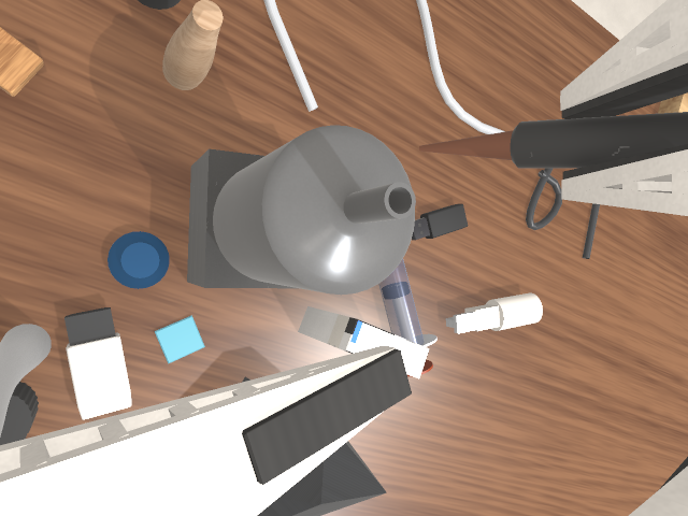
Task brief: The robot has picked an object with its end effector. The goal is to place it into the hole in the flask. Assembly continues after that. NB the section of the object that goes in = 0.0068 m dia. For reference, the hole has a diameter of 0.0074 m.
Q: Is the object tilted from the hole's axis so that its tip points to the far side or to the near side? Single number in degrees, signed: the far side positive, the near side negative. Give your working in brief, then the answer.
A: If it were straight, the object would be seen about 36° from end-on
It's seen about 61° from end-on
Its tail end leans 61 - 36 = 25° to the far side, so its tip points to the near side
Answer: -25
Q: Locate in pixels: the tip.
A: (420, 148)
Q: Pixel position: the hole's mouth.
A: (400, 200)
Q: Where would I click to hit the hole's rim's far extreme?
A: (411, 197)
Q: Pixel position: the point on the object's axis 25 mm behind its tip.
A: (518, 145)
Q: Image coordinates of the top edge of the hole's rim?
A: (397, 187)
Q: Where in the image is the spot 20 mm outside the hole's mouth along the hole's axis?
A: (445, 192)
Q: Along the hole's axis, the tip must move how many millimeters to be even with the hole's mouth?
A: 10.2 mm
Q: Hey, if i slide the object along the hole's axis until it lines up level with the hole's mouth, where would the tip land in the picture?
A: (399, 155)
